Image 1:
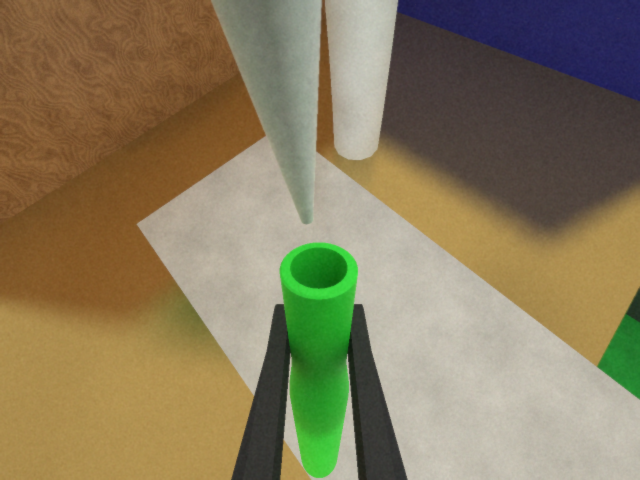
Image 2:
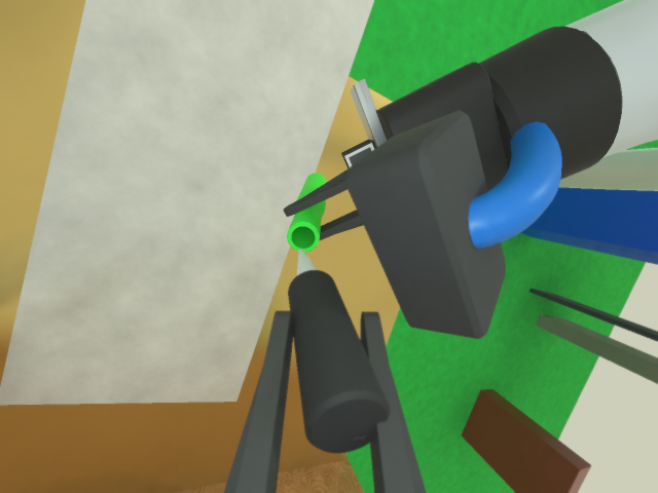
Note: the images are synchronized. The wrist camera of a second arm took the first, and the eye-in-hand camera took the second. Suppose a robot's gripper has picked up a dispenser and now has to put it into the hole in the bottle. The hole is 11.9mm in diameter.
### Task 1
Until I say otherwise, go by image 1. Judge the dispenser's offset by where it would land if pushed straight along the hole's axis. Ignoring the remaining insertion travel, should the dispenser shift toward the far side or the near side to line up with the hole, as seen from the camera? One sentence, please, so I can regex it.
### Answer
It should shift toward the near side.

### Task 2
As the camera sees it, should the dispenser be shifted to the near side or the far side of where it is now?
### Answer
the near side

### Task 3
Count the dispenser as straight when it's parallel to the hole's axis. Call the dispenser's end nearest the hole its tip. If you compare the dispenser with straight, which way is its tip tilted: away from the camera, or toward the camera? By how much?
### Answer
Away from the camera, 10 degrees

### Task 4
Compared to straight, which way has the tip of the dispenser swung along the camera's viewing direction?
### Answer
Away from the camera

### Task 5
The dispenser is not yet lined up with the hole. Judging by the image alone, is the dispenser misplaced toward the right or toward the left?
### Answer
Toward the left

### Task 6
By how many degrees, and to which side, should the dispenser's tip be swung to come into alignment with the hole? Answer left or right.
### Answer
5 degrees, left
